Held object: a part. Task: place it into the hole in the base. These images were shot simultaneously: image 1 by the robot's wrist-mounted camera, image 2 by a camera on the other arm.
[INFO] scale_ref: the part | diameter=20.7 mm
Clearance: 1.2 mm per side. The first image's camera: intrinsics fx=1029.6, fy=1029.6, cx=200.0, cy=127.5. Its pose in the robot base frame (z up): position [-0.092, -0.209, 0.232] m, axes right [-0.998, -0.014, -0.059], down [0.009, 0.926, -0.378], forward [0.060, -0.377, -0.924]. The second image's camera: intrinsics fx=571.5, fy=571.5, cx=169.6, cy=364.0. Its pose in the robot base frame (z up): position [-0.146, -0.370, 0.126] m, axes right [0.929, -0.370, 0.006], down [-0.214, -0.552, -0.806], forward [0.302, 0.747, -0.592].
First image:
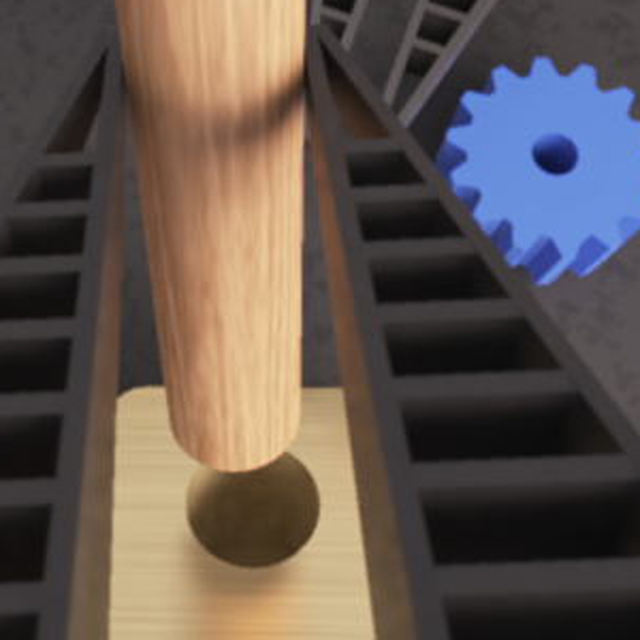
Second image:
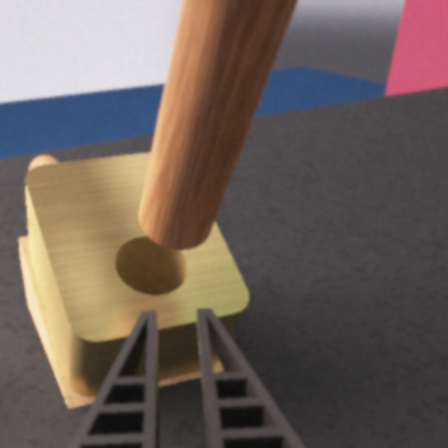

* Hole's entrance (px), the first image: (252, 502)
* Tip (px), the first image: (233, 412)
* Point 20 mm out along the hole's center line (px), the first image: (250, 437)
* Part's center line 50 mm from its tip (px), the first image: (220, 181)
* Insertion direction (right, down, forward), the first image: [0.05, 0.75, 0.66]
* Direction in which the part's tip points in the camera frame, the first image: [0.05, 0.77, 0.64]
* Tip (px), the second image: (175, 220)
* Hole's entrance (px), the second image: (151, 264)
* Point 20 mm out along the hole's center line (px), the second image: (161, 221)
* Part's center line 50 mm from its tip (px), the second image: (223, 55)
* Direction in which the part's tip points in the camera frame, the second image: [-0.19, 0.46, 0.87]
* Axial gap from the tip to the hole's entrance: 23 mm
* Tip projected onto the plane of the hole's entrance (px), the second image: (162, 270)
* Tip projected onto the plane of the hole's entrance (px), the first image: (237, 487)

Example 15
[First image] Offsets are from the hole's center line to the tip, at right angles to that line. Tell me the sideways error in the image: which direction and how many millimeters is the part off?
Left, 3 mm

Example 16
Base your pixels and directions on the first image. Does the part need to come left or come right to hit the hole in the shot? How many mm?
Right, 3 mm

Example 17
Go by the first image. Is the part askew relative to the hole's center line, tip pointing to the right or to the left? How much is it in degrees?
0°

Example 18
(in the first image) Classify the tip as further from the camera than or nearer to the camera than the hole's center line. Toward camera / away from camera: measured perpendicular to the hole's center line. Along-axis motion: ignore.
Further

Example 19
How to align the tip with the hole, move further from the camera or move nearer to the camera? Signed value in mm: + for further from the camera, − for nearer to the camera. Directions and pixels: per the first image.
-3

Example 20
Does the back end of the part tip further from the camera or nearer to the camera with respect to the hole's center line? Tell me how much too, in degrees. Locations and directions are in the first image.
Further, 1°

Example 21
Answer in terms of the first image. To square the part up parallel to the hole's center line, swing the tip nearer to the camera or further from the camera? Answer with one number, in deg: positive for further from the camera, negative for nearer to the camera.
1

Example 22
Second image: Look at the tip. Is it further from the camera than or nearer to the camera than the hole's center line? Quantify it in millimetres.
Nearer, 1 mm

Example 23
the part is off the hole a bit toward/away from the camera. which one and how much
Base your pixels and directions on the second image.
toward, 1 mm
